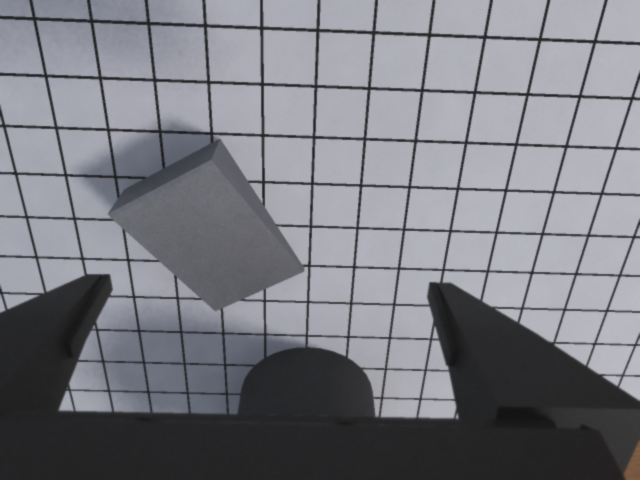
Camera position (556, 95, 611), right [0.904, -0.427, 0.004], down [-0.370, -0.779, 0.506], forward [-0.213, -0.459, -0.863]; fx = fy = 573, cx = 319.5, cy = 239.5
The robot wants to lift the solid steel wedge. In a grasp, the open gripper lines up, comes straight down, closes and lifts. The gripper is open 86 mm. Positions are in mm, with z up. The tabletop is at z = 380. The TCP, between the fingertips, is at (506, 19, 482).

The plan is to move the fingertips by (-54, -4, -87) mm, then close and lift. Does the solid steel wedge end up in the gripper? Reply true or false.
false

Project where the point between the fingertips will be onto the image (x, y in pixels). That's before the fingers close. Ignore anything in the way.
(177, 219)

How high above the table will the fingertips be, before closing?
15 mm

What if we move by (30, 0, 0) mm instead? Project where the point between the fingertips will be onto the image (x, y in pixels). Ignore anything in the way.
(372, 244)

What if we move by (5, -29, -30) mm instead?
(329, 292)

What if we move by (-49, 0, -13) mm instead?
(132, 316)

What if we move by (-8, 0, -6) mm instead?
(247, 283)
